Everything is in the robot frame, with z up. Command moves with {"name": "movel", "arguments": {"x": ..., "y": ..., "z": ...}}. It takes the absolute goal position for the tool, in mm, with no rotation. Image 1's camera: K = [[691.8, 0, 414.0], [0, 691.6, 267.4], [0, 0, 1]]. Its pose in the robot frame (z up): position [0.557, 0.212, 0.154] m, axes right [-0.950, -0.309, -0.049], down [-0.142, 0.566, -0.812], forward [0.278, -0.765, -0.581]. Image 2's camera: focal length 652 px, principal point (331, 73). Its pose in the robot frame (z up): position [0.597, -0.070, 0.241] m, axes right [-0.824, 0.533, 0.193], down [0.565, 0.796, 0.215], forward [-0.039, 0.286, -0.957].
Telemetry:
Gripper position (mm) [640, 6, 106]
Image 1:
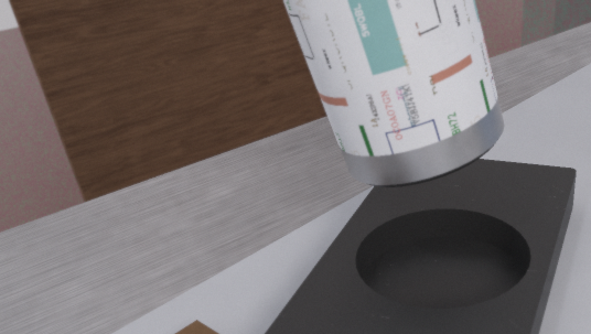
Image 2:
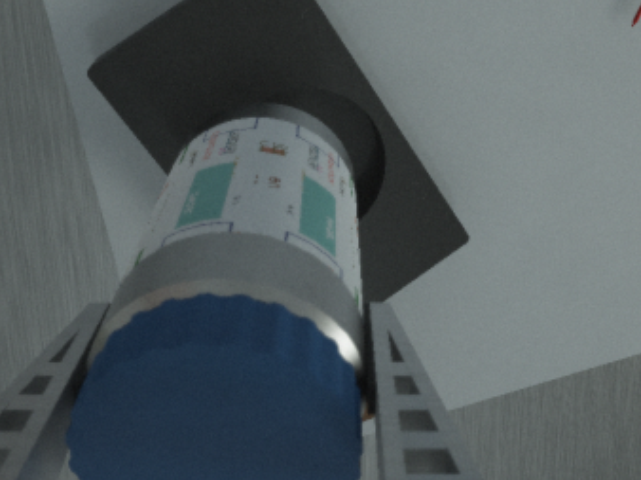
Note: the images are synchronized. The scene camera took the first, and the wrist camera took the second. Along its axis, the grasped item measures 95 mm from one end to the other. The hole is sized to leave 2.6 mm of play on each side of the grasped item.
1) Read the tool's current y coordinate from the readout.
6

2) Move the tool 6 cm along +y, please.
{"name": "movel", "arguments": {"x": 640, "y": 66, "z": 106}}
